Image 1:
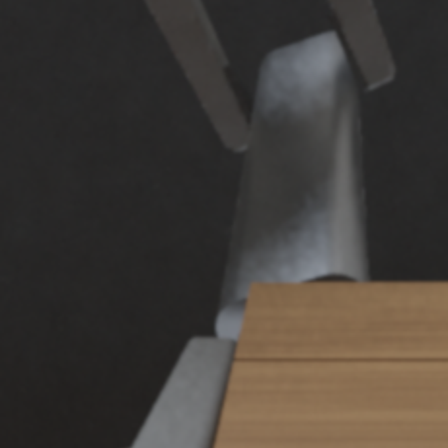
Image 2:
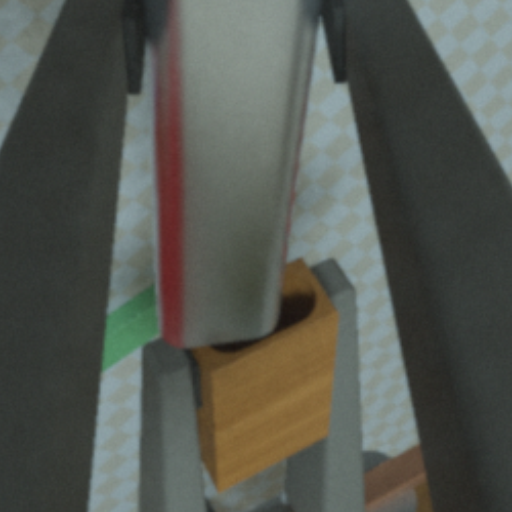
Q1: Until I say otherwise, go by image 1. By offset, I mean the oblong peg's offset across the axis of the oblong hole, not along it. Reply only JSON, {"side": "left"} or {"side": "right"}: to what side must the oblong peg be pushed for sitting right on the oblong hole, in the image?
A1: {"side": "right"}

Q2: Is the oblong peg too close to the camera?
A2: No.

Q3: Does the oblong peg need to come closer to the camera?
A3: Yes.

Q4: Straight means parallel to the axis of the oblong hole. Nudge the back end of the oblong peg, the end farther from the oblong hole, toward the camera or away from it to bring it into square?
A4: Away from it

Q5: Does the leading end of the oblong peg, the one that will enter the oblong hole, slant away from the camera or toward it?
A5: away

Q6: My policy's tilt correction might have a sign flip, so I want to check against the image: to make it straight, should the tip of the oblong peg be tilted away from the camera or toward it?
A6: The tip should be tilted toward the camera.
